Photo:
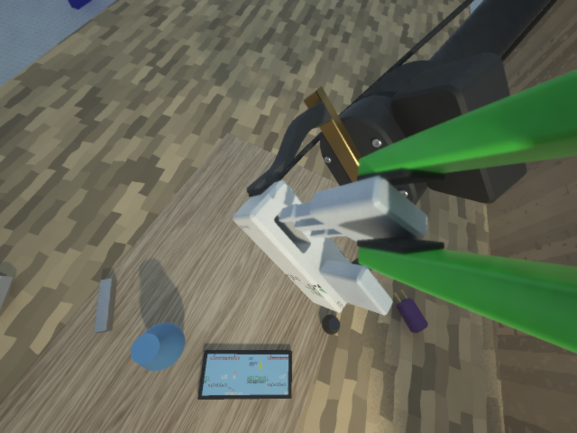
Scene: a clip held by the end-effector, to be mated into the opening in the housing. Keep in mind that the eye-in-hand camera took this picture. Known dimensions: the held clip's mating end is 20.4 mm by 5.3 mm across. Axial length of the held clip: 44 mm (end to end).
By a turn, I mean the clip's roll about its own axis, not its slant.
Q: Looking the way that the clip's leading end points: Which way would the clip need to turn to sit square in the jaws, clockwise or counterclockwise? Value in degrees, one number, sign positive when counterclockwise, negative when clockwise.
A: +24
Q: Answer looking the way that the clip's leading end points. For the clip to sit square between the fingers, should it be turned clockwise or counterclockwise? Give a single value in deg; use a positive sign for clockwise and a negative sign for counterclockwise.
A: -24
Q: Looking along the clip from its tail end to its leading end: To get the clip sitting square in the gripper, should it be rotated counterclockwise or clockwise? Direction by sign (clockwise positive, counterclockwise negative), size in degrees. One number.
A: -24
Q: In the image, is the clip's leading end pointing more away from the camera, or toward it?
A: Away
